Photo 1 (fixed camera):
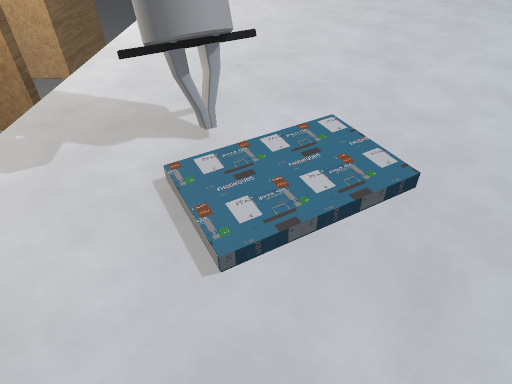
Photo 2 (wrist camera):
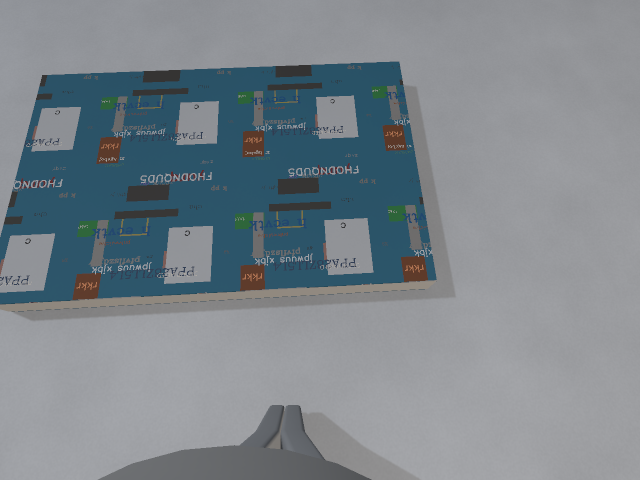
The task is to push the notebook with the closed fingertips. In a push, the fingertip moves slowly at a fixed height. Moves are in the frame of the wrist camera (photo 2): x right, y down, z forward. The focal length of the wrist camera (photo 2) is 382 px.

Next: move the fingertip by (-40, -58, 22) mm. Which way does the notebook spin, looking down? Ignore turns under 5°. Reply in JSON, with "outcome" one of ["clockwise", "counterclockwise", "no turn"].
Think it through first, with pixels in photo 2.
The push goes from (284, 438) to (180, 249).
In photo 2, it goes mostly up.
The center of mass is at (222, 175).
The push's line passes left of the center of mass.
Pushing up, left of the center of mass, turns it clockwise.
Answer: {"outcome": "clockwise"}
